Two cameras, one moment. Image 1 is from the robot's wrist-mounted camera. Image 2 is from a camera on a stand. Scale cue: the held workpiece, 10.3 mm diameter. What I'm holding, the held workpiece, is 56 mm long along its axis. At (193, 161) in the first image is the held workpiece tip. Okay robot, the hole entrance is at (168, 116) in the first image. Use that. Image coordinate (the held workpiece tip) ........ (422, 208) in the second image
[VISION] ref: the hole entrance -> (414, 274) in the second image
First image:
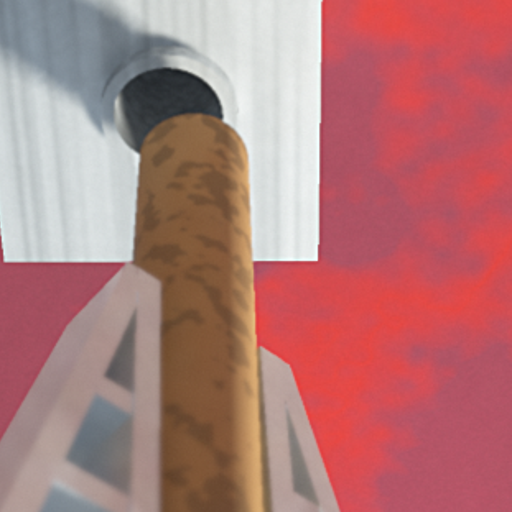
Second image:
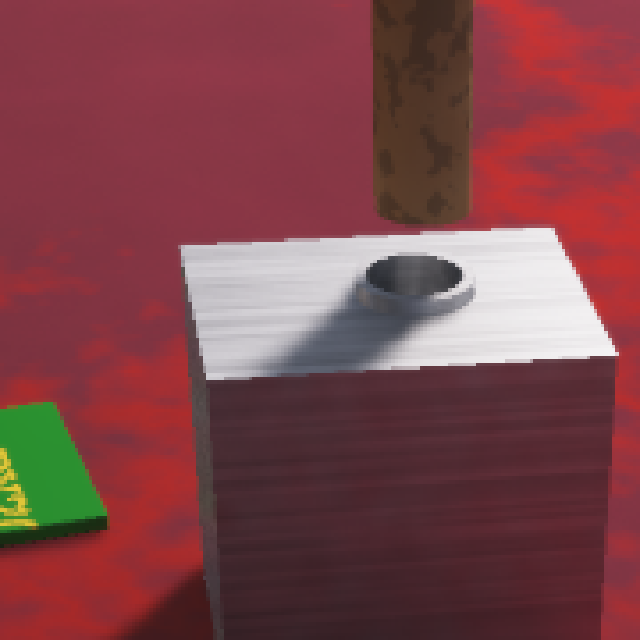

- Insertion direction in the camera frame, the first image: [0.04, -0.58, 0.81]
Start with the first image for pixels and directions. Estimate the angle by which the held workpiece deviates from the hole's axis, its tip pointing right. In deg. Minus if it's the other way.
-2
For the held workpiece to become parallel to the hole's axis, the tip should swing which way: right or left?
Right
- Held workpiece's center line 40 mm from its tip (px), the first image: (189, 445)
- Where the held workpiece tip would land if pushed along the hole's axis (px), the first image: (196, 127)
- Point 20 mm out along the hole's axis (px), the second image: (414, 90)
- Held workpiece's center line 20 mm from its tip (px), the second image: (422, 17)
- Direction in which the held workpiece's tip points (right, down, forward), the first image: [0.00, -0.59, 0.81]
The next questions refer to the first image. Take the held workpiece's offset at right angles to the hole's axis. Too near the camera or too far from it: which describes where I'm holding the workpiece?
Too far from it.
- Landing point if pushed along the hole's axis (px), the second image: (422, 263)
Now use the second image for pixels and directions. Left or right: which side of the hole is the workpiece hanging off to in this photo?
right
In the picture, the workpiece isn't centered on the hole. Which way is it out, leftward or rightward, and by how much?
Rightward, 1 mm
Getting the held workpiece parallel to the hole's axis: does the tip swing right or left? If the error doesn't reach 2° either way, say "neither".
neither
